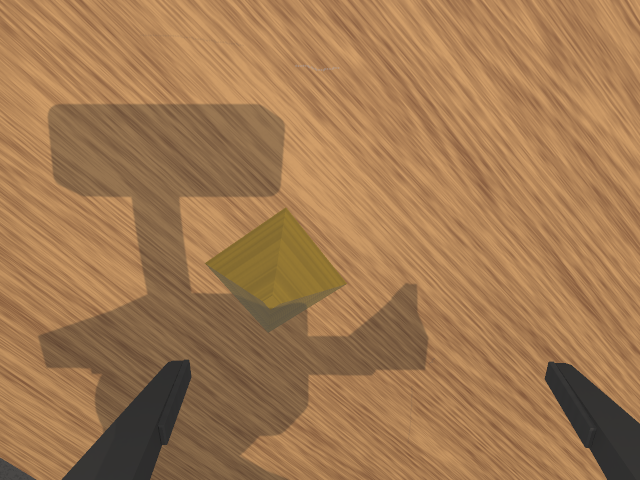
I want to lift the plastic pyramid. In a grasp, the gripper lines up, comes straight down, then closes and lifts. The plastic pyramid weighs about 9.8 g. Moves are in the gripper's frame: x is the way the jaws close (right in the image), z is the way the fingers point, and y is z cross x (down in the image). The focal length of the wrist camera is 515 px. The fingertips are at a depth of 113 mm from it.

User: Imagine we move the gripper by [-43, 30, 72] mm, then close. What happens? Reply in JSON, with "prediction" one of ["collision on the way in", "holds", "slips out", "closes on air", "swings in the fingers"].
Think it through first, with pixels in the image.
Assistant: Open fingertips: [130, 309] and [339, 310]
Their height above the table: 5 mm
Way in: clear.
The fingers overlap it by 9 mm from their tips.
They meet a corner or a slope.
That's too steep for friction to hold.
Answer: {"prediction": "slips out"}

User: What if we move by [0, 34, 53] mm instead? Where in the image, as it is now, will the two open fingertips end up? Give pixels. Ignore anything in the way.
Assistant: [237, 347] and [466, 349]

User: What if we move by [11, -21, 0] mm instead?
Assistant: [233, 285] and [618, 287]

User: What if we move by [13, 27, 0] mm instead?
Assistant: [257, 457] and [581, 460]

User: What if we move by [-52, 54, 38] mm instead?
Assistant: [76, 425] and [312, 427]

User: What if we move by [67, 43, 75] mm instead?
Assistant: [421, 335] and [623, 336]

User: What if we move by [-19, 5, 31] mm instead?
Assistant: [152, 312] and [432, 313]
